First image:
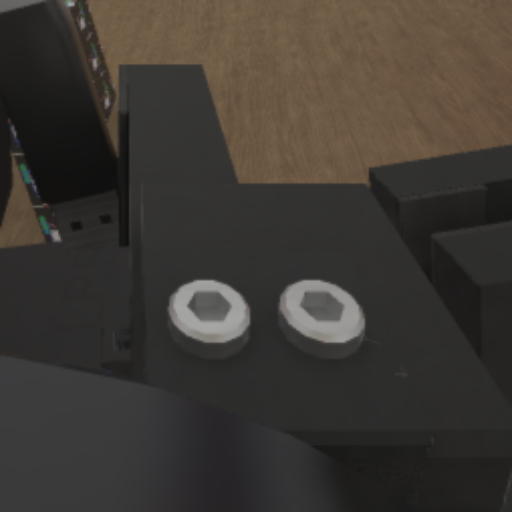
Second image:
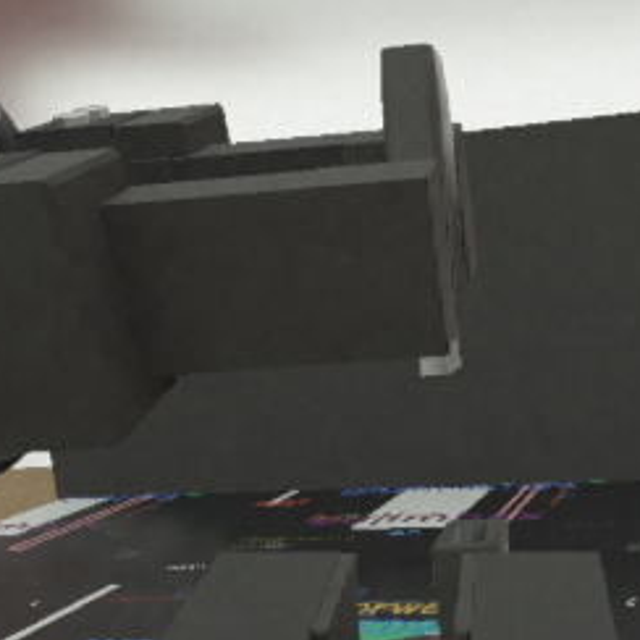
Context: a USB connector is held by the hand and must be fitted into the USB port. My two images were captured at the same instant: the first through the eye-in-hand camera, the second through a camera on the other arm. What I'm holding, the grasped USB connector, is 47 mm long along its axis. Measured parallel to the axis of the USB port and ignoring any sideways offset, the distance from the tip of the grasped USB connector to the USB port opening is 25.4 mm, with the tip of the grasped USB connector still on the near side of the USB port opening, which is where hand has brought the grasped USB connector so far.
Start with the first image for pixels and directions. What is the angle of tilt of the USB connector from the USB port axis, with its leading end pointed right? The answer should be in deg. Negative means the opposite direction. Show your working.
Leading end at (100, 240)
30 mm back along its center line: (50, 94)
If it were straight, that would be at (50, 94)
The difference has a component of 0.0 px right
At about 6.11 px/mm, that's 0.0 / 6.11 = 0.0 mm
Its top leans asin(0.0 / 30) = 0° that way
Answer: 0

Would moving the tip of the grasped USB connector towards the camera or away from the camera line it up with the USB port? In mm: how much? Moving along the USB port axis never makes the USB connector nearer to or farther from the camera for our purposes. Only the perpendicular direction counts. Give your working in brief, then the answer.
The first image: leading end at (100, 240), USB port at (144, 334)
The second image: leading end at (441, 372), USB port at (470, 532)
Let g be the gap along the axis, d the offset away from the first image's camera, and s the offset to the right in the first image
s ≈ -2.0 mm
In the first image it looks 16.8 mm out along the axis: 0.72 g + 0.7 d + 0.01 s = 16.8
In the second image it looks -2.2 mm across the axis (right is positive): 1.0 d + 0.1 s = -2.2
Solving: g = 25.3 mm, d = -2.0 mm
Answer: away, 2.0 mm

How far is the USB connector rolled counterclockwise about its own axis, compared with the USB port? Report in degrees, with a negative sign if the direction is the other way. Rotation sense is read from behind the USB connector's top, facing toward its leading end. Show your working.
Across its leading end, its midline runs from (68, 247) to (132, 233)
Matched to the USB port, that would run from (68, 247) to (132, 232)
So it's rolled about 0°
Answer: 0
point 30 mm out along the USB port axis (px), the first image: (102, 209)
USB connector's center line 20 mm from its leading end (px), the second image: (429, 240)
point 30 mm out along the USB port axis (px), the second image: (453, 341)
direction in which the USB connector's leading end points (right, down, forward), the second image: [0.08, 0.98, 0.19]
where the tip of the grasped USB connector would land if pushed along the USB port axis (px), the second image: (456, 530)
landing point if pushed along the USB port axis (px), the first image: (137, 346)

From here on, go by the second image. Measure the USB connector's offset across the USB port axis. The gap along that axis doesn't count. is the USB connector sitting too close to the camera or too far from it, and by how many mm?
too far from the camera, 1.8 mm
